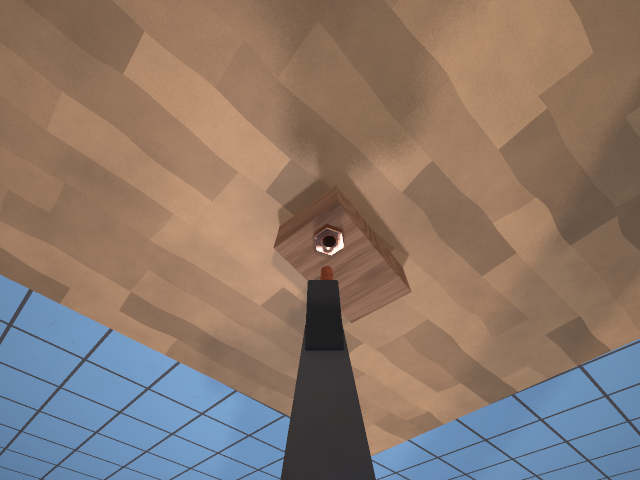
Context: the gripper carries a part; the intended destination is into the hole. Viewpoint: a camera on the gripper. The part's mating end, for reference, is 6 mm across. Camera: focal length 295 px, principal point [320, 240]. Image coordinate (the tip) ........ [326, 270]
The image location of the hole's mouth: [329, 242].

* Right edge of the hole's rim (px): [336, 242]
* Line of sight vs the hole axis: 32°
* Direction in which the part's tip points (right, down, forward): [0.02, -0.49, 0.87]
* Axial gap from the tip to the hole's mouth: 10.9 mm
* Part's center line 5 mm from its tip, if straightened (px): [326, 276]
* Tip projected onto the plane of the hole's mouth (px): [326, 257]
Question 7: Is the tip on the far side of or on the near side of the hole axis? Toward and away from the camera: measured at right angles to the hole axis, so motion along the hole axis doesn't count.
Far side
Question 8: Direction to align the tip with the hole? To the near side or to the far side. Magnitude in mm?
9.5 mm to the near side
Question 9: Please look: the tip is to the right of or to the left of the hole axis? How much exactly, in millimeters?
1.2 mm left
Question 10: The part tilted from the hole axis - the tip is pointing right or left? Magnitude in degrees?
0°
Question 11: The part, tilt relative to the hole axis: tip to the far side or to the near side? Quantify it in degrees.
3° to the far side
